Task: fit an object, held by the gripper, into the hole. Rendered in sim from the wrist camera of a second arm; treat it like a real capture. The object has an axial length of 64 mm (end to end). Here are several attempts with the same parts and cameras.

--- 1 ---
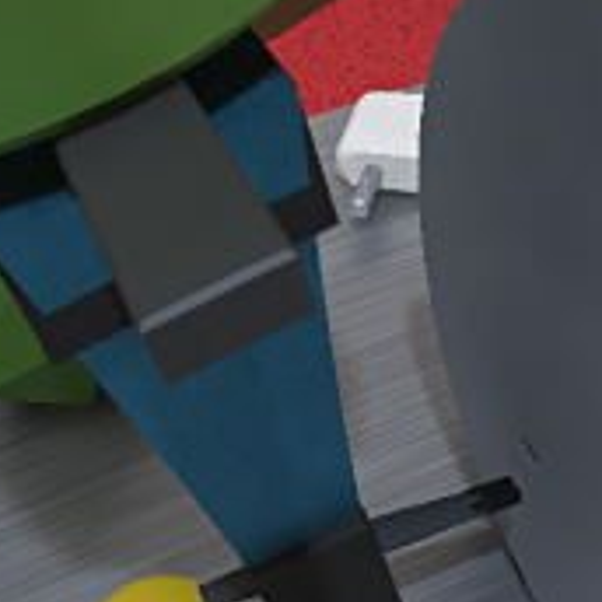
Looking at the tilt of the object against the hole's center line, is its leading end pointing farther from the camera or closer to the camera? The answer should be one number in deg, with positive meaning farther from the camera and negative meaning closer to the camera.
-4.0
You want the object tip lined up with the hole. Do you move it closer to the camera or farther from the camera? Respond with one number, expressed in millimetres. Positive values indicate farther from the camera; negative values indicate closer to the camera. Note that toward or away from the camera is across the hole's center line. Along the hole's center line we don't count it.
-4.9
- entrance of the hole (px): (529, 452)
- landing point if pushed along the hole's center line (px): (528, 484)
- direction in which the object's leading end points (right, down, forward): [0.92, -0.33, 0.20]

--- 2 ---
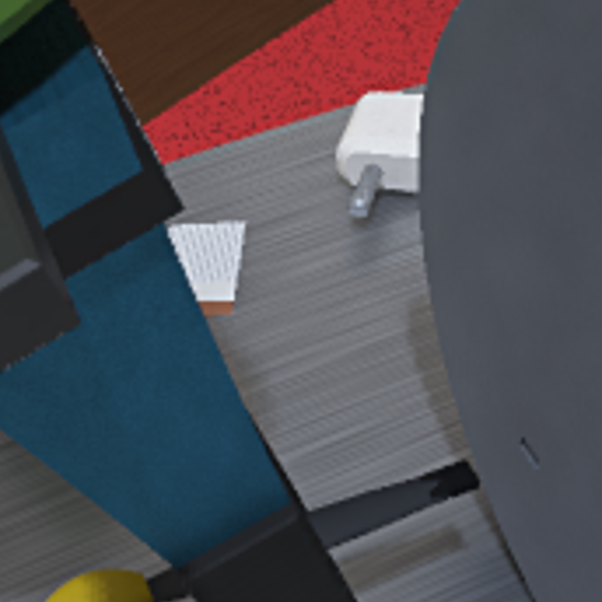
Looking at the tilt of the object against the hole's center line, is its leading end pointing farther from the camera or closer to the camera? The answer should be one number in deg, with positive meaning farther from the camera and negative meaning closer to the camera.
0.0
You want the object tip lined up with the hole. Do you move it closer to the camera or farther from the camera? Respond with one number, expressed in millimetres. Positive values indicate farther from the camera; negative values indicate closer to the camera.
0.0
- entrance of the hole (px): (529, 452)
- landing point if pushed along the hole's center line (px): (529, 452)
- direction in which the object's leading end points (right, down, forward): [0.90, -0.35, 0.27]

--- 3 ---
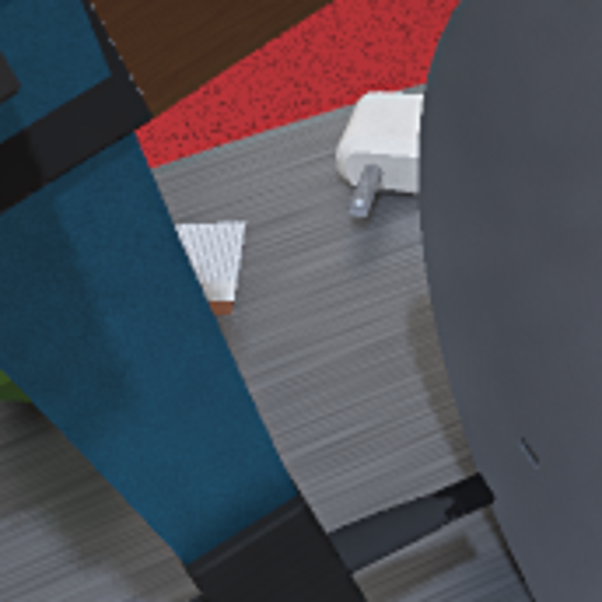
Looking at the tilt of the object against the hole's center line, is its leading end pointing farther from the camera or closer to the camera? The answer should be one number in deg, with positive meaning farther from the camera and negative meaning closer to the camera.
-1.0
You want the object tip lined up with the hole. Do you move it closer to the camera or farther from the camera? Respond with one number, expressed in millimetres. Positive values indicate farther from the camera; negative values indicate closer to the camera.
0.7
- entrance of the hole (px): (529, 452)
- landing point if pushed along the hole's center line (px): (536, 468)
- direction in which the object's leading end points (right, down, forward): [0.88, -0.40, 0.25]

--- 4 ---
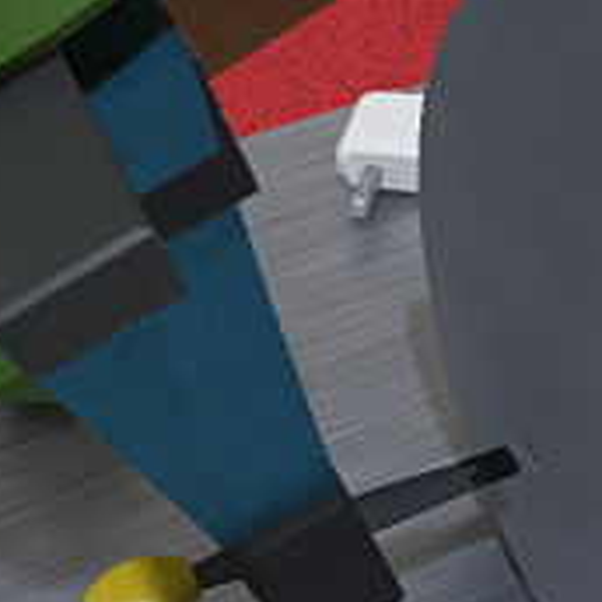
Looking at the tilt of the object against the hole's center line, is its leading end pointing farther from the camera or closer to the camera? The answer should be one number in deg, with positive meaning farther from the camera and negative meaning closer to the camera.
-0.2
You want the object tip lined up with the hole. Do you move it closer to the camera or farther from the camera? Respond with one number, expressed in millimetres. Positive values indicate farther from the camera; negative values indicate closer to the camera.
-0.3
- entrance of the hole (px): (529, 452)
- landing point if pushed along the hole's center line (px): (528, 453)
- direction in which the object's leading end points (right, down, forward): [0.90, -0.35, 0.26]

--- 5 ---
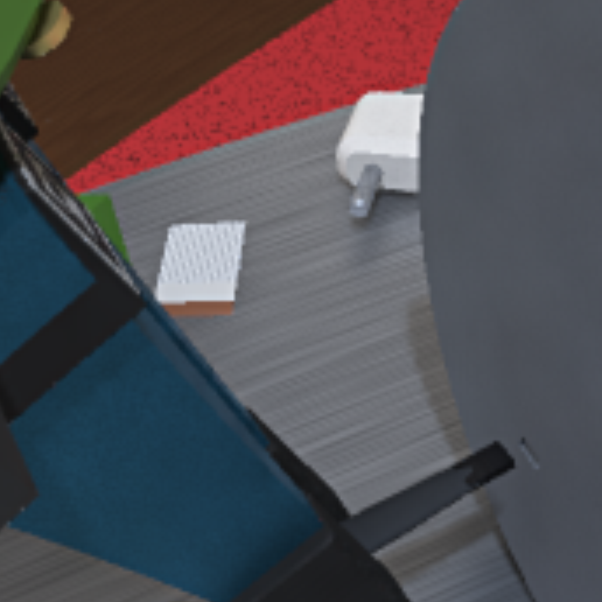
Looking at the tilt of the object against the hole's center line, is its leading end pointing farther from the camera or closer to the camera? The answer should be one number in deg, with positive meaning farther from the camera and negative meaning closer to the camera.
-5.2
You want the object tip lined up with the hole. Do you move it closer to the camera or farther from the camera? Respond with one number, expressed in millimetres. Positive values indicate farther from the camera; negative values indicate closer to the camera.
1.2
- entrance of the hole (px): (529, 452)
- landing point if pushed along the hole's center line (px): (529, 445)
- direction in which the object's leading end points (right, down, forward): [0.85, -0.49, 0.17]

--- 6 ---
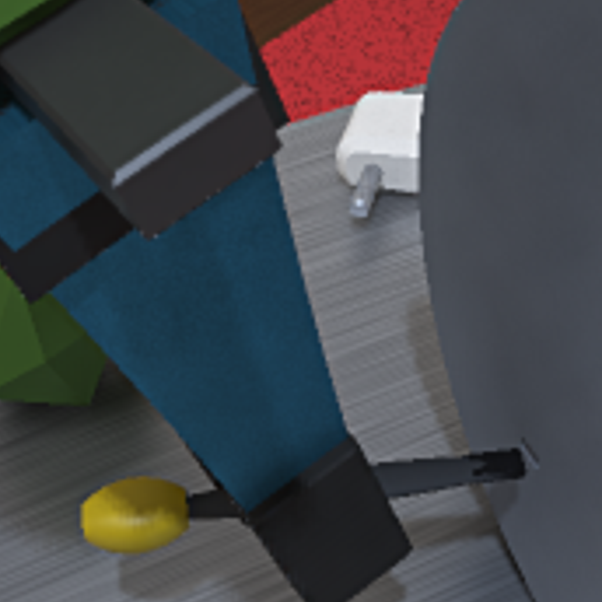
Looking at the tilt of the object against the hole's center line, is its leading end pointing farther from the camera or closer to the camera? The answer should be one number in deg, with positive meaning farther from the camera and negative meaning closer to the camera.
-9.8
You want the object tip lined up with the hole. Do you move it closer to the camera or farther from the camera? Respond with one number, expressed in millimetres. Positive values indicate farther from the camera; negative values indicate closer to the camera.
-1.2
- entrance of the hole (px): (529, 452)
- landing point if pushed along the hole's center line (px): (528, 460)
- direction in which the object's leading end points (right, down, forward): [0.98, -0.14, 0.11]

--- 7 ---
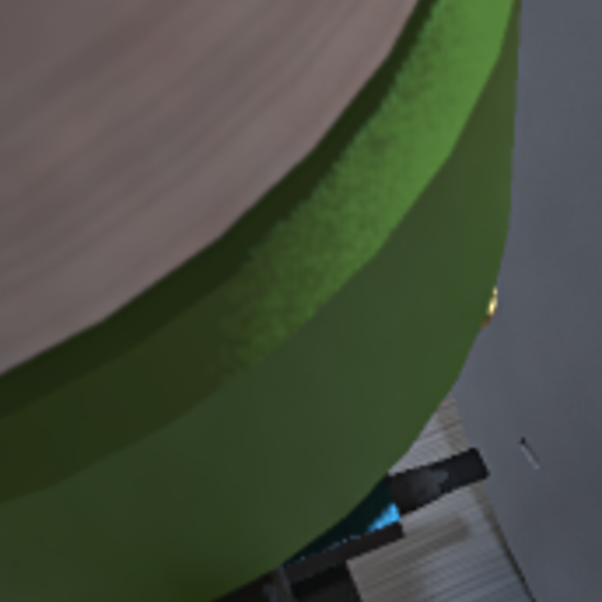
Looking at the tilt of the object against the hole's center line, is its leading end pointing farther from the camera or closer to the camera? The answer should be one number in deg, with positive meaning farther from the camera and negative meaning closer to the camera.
0.0
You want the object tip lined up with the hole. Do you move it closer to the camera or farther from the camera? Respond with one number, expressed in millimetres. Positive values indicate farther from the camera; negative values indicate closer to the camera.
-0.5
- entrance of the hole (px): (529, 452)
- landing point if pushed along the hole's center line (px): (525, 446)
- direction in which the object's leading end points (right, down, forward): [0.89, -0.36, 0.26]

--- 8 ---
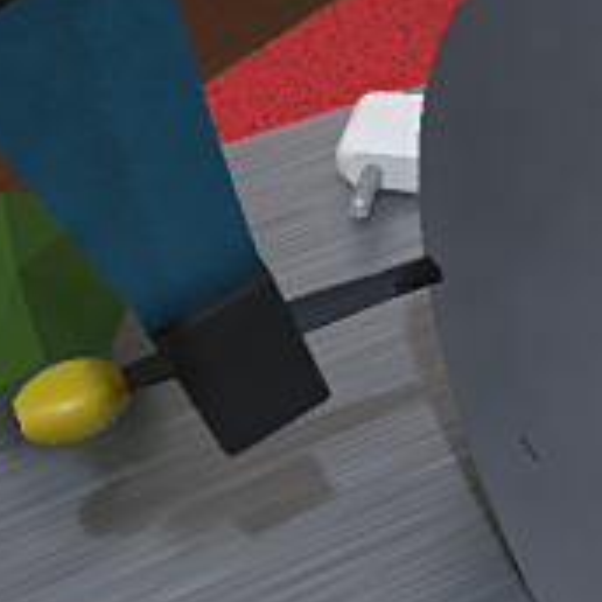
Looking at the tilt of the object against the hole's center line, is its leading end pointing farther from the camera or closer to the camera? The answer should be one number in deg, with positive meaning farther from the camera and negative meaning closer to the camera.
1.9
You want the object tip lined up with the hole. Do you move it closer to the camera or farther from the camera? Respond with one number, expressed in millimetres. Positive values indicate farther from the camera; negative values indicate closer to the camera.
-4.9
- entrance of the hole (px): (529, 452)
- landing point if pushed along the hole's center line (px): (453, 262)
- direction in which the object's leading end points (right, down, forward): [0.88, -0.38, 0.29]
